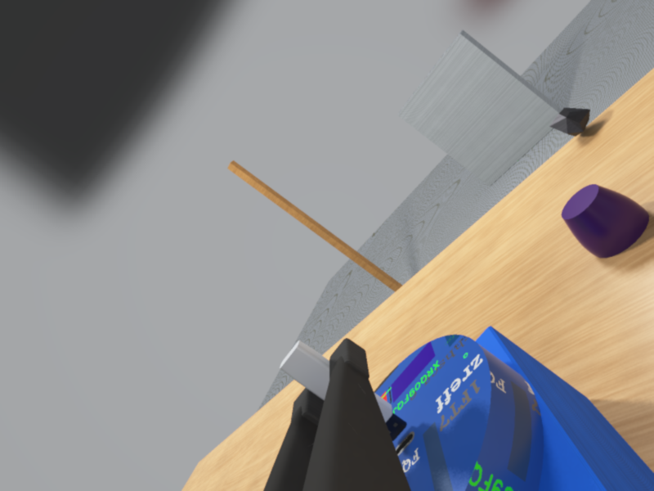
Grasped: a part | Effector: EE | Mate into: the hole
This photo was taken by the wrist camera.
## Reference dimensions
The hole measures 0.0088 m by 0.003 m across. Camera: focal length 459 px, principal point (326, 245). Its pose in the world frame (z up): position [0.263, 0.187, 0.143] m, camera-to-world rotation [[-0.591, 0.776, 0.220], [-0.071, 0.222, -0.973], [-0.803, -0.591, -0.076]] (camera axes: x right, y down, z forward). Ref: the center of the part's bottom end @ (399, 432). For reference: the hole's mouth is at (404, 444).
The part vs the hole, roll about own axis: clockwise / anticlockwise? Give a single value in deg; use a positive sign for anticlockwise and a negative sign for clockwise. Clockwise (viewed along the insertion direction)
2

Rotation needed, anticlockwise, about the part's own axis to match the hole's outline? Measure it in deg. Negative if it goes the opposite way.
-2

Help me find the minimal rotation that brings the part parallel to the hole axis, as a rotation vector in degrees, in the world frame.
[0, 0, 0]

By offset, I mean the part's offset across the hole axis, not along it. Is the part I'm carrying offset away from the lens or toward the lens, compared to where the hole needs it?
It's offset away from the lens.

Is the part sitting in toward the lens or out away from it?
out

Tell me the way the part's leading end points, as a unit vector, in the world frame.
[0.00, 0.00, -1.00]

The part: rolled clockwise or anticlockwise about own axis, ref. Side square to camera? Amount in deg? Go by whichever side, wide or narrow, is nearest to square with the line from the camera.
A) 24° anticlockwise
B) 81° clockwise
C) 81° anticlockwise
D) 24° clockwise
D

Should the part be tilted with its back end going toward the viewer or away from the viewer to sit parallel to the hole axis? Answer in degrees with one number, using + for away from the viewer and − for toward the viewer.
0

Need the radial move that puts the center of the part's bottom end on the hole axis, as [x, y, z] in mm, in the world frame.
[0.2, 4.7, 0.0]

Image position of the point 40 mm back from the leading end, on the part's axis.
(303, 363)

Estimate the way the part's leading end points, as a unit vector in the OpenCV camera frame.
[0.80, 0.59, 0.08]

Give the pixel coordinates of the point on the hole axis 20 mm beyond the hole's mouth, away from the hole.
(355, 409)

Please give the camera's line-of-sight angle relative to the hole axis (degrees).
65°

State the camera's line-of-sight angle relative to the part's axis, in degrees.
66°

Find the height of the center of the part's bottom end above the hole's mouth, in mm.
2 mm

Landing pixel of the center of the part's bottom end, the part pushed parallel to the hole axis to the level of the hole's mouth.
(403, 434)
